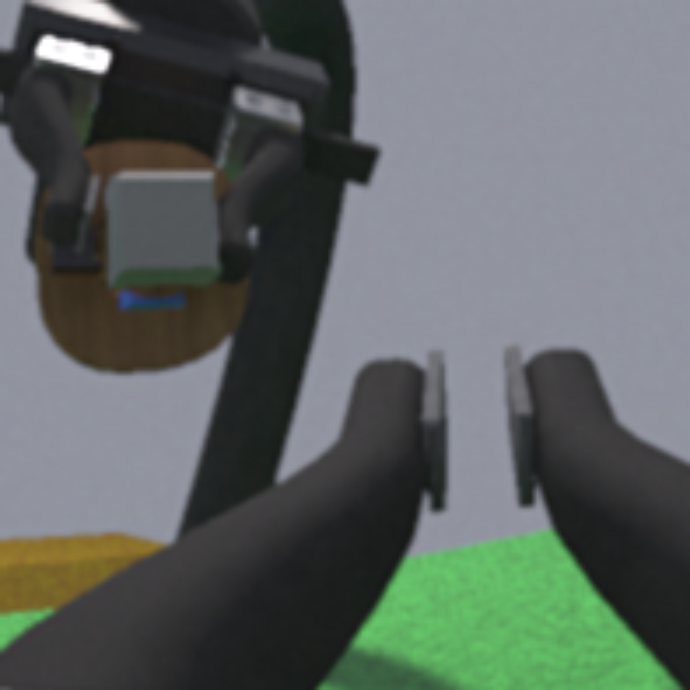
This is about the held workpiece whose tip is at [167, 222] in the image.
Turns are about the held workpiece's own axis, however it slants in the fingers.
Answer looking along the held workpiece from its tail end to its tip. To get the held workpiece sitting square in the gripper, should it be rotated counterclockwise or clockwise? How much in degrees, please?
14.6° counterclockwise
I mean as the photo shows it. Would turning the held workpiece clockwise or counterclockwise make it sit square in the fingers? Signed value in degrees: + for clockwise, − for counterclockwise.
14.6
